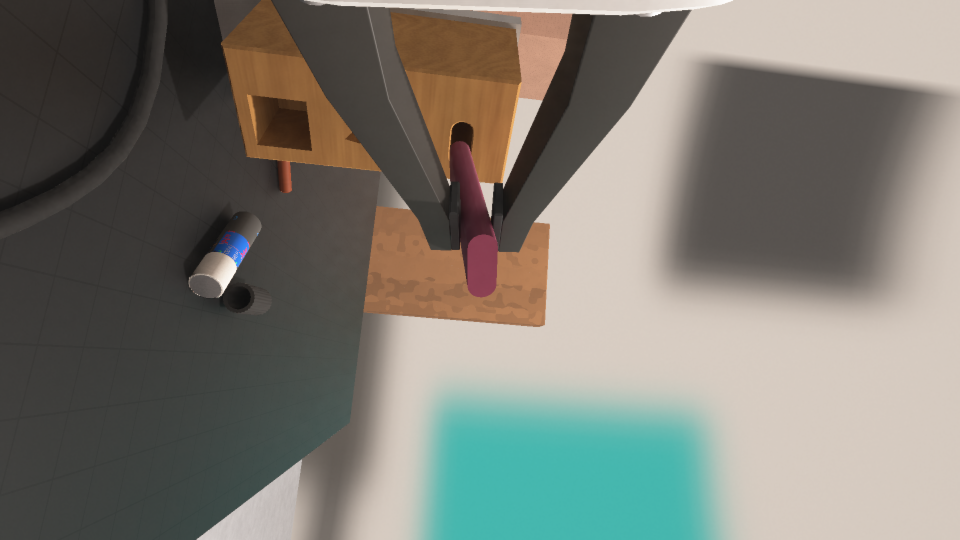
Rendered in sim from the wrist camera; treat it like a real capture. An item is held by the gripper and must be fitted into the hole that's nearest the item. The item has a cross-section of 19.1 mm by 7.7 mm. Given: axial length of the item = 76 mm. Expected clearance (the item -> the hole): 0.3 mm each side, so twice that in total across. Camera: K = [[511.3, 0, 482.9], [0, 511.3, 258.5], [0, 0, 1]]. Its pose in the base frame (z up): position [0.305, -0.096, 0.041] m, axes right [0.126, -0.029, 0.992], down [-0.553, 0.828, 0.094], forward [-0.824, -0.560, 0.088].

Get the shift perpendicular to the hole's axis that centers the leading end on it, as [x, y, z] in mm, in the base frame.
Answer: [1.6, -0.3, -0.2]

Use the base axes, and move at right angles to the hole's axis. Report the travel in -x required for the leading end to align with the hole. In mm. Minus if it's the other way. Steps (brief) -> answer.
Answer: Move right ≈ -0.1 mm, along [0.04, -0.01, 1.00]
Move away from the camera ≈ -1.7 mm, along [-0.98, 0.21, 0.04]
x: -0.1 × 0.04 + -1.7 × -0.98 = 1.7 mm
So: -1.7

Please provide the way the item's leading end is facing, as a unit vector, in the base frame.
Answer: [-0.44, -0.89, -0.09]

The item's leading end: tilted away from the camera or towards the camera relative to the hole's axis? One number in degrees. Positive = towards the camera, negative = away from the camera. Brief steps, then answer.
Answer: If it were straight, the item would be seen about 34° from end-on
It's seen about 21° from end-on
Its back end leans 34 - 21 = 13° towards the camera, so its leading end points away from the camera
So: -13

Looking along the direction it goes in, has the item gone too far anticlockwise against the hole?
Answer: Yes

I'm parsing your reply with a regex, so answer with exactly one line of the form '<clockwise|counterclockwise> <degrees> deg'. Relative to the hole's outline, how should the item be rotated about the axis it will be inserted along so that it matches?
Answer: clockwise 5 deg

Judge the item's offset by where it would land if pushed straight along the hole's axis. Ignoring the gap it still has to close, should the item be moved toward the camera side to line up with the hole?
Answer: Yes

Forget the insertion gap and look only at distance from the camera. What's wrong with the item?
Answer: Too far from the camera.
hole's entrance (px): (460, 144)
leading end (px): (459, 165)
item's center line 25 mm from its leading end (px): (465, 190)
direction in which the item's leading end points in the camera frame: [-0.12, -0.50, 0.86]
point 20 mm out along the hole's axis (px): (459, 173)

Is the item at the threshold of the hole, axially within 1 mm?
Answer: no
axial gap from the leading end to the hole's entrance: 12.2 mm
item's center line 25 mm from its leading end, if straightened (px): (457, 205)
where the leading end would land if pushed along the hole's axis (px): (460, 148)
